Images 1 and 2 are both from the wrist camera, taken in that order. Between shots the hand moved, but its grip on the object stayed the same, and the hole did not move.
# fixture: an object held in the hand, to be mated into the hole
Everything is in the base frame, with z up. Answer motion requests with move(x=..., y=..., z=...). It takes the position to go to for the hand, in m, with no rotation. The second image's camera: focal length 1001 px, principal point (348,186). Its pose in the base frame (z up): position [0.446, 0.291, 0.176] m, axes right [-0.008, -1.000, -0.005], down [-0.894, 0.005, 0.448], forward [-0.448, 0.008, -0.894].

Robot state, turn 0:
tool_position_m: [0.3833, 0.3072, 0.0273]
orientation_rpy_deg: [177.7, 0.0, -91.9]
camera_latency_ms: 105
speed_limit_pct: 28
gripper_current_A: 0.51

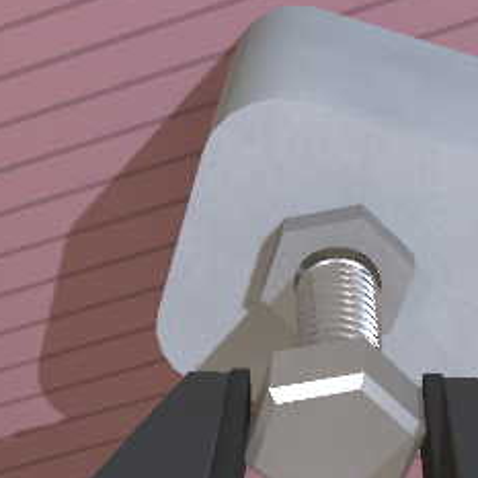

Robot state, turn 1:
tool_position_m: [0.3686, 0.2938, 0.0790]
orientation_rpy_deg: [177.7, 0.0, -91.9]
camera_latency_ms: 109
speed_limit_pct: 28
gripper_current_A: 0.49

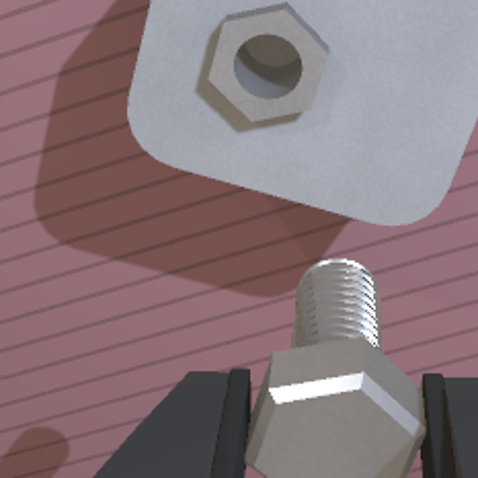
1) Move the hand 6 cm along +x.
move(x=0.4286, y=0.2938, z=0.0790)

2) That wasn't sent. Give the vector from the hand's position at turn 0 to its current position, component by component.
[-0.0147, -0.0134, 0.0517]
